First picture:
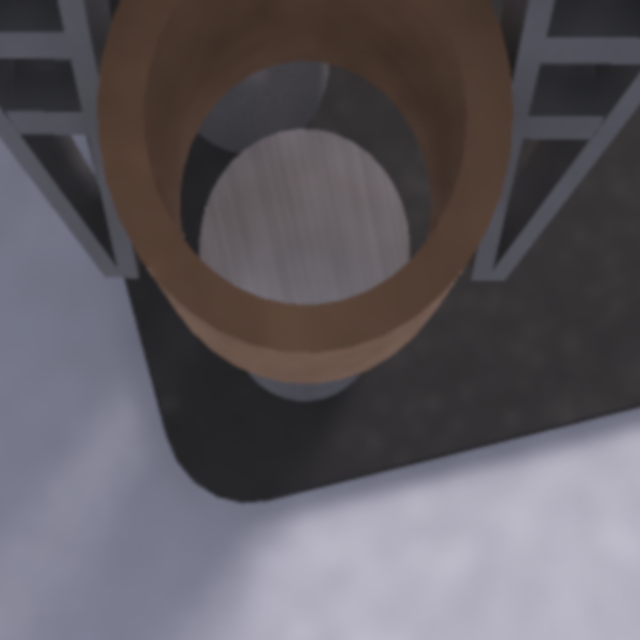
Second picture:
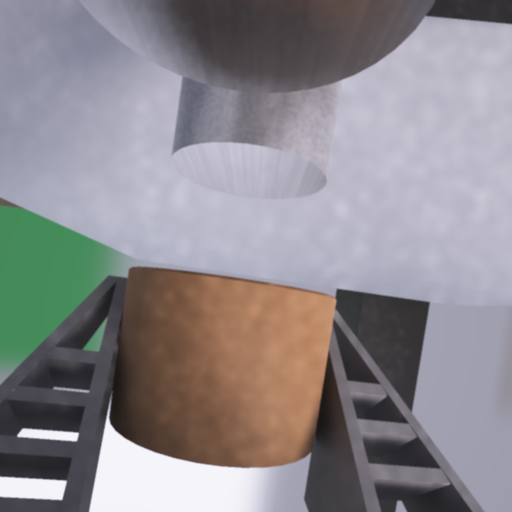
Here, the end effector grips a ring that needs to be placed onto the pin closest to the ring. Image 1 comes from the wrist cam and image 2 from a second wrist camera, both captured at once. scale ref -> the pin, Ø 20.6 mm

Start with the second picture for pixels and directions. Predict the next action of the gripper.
It's lined up and straight, so slide it straight on.
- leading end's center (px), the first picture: (305, 208)
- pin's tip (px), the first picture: (304, 250)
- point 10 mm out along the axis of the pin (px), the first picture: (304, 222)
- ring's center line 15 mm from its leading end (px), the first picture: (305, 148)
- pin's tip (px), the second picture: (248, 175)
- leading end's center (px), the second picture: (232, 283)
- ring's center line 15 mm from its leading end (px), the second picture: (216, 392)
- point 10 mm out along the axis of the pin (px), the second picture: (237, 250)
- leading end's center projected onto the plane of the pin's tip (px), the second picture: (248, 175)
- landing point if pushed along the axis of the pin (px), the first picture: (305, 250)
